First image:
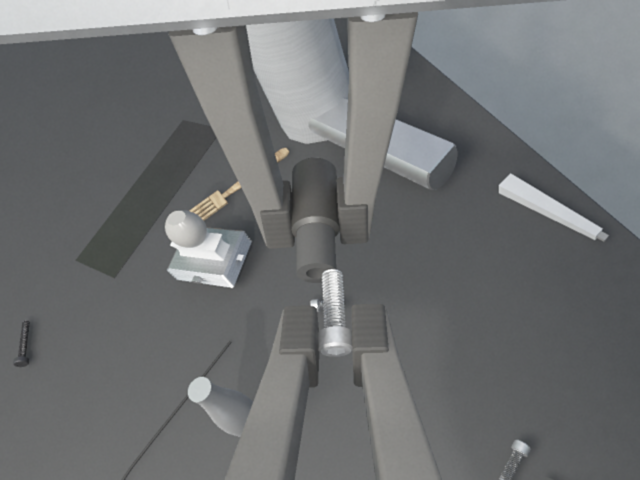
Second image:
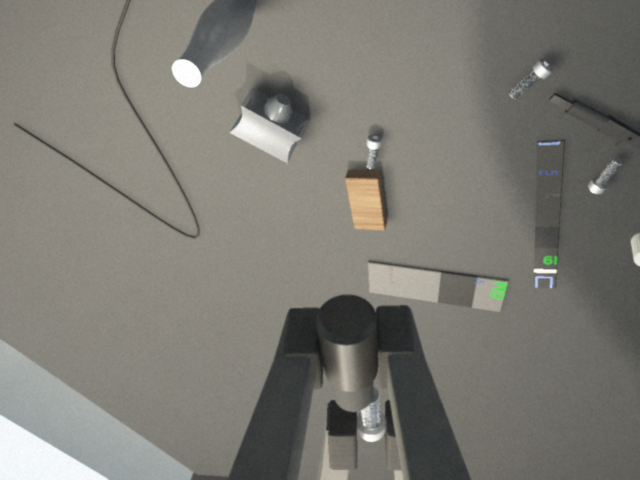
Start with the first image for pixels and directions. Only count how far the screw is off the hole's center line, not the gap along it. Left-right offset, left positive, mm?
-4.5 mm
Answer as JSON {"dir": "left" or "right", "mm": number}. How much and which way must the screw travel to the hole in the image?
{"dir": "left", "mm": 4.5}
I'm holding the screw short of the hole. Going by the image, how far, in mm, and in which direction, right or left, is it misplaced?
4.5 mm, right
